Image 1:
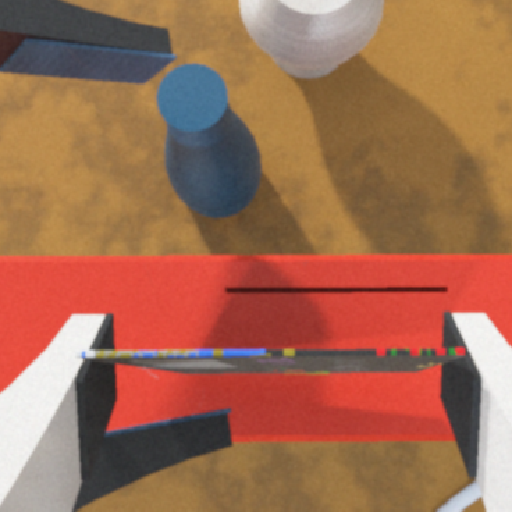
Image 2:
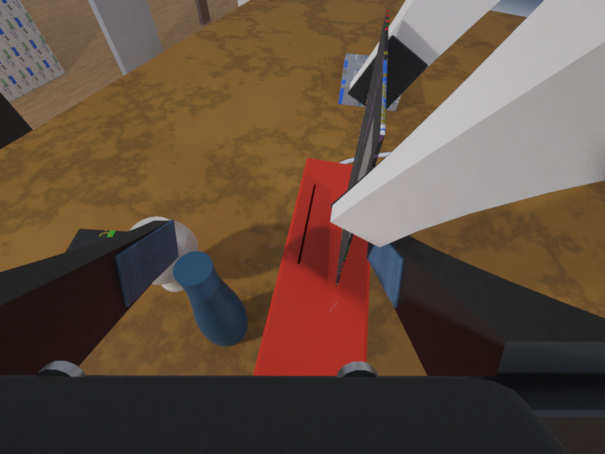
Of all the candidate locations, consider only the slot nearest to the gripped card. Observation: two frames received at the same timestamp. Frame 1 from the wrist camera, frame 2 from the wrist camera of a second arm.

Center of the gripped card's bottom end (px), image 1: [299, 371]
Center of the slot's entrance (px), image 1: [336, 289]
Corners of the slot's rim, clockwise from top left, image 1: [229, 287], [443, 286], [443, 292], [229, 293]
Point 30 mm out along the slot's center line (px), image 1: [345, 277]
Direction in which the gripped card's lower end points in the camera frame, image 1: [0.07, 0.29, 0.95]
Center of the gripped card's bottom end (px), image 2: [342, 235]
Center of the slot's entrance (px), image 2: [307, 220]
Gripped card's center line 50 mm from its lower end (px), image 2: [359, 165]
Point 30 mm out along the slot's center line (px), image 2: [311, 180]
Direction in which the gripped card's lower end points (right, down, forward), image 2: [0.00, 0.52, 0.85]
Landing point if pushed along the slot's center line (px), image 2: [340, 240]
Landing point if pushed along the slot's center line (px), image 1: [298, 371]
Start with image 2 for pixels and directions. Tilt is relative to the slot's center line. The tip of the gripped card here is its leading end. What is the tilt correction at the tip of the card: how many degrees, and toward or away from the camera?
4° toward the camera
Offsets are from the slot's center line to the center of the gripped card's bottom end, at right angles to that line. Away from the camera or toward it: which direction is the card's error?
Toward the camera.
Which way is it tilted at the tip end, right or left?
right
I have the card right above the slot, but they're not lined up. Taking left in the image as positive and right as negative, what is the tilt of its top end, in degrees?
2°
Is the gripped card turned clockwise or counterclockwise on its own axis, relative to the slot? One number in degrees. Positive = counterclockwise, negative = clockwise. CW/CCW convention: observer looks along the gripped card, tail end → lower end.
0
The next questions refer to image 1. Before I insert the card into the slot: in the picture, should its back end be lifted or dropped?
Dropped
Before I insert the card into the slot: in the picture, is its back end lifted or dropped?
Lifted
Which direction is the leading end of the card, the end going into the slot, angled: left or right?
right
